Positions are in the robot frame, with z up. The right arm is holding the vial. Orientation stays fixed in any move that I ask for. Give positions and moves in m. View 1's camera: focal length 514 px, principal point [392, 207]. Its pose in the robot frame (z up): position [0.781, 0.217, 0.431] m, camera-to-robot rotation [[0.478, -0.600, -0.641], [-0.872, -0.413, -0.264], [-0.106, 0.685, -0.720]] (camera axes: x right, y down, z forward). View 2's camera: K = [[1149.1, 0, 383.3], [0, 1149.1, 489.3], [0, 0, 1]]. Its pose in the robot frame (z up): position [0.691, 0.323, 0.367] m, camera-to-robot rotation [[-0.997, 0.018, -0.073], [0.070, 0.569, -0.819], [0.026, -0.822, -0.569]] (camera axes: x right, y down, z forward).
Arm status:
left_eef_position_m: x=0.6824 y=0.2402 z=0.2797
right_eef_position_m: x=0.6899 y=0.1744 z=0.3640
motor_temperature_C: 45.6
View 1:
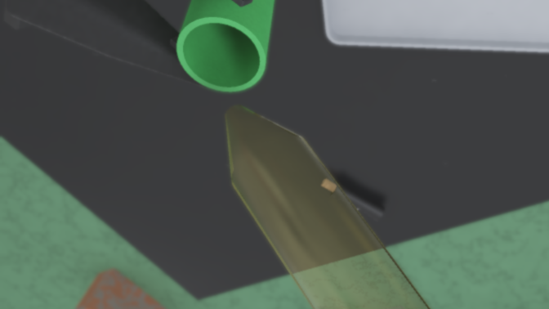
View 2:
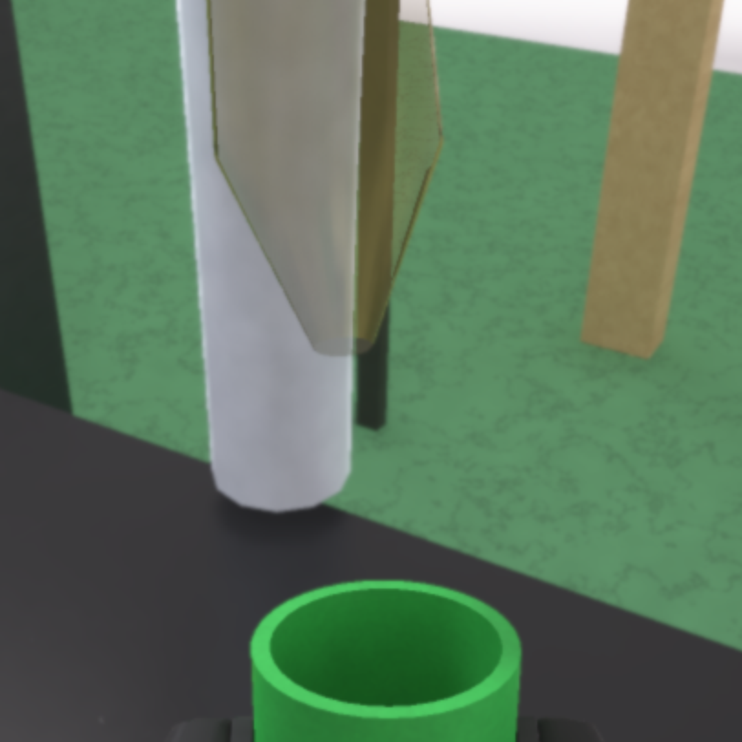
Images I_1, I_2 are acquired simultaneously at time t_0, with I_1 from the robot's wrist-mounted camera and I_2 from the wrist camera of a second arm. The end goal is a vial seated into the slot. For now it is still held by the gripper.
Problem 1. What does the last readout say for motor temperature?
45.6 C
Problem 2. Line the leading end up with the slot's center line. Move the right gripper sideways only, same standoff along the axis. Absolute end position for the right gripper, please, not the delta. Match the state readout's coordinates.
x=0.6860 y=0.1803 z=0.3653
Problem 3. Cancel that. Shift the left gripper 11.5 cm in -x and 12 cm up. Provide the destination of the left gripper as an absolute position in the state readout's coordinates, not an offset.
x=0.5674 y=0.2402 z=0.3997
